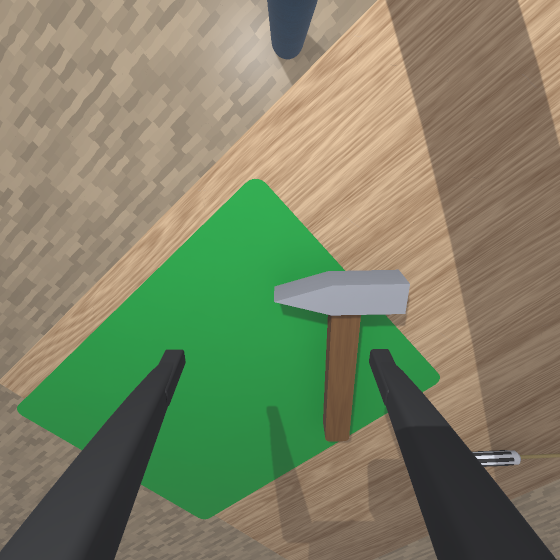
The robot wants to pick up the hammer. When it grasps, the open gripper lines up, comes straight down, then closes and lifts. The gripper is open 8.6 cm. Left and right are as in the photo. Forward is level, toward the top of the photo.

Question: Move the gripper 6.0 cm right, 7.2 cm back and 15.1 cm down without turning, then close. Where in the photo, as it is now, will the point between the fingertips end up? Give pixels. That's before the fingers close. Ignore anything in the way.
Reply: [340, 316]

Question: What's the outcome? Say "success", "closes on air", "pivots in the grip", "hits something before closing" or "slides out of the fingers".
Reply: success

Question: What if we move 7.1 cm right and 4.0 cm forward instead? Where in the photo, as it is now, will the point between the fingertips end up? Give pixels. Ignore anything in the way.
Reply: [448, 278]
